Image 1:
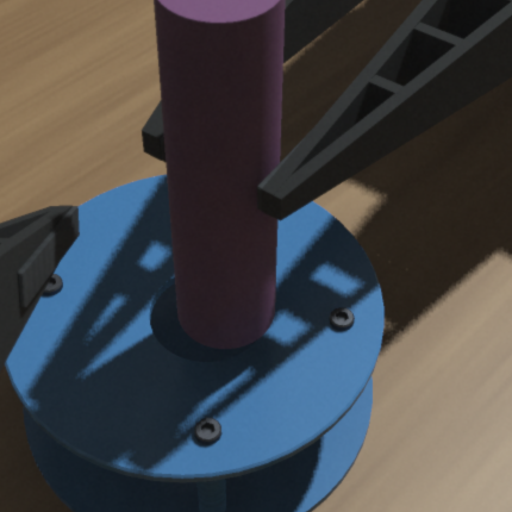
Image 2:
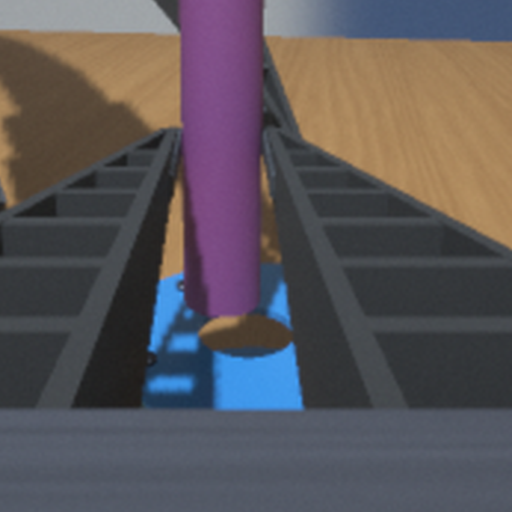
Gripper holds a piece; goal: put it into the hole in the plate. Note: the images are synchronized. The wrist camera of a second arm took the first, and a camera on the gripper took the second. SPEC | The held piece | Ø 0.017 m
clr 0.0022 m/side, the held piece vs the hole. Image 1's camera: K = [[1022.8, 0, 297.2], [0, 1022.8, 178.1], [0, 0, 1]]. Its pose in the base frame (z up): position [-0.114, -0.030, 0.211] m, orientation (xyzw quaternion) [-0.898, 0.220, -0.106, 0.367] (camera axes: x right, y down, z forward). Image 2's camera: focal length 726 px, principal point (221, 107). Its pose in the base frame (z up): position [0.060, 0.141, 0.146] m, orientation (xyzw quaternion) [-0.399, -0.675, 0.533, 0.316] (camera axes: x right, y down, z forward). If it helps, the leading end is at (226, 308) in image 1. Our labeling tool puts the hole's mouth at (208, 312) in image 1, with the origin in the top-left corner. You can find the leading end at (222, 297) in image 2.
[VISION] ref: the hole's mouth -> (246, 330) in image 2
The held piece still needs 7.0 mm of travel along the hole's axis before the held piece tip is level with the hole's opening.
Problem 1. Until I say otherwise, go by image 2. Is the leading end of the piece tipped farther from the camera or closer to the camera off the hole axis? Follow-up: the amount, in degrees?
0°
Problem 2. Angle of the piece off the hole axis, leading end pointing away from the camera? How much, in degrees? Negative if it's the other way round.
0
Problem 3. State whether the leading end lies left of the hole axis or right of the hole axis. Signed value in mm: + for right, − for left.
-5.5
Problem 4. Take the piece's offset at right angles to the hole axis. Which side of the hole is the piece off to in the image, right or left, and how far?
Left, 5.5 mm
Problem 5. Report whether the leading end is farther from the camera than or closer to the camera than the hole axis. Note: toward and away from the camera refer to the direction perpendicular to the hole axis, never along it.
Farther
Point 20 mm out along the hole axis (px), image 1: (204, 240)
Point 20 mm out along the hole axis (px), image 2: (247, 246)
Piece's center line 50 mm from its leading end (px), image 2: (221, 75)
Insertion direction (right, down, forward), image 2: [0.00, 0.97, 0.23]
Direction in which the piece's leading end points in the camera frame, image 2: [0.00, 0.97, 0.24]
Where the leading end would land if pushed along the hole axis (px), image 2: (222, 326)
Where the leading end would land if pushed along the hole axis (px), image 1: (227, 332)
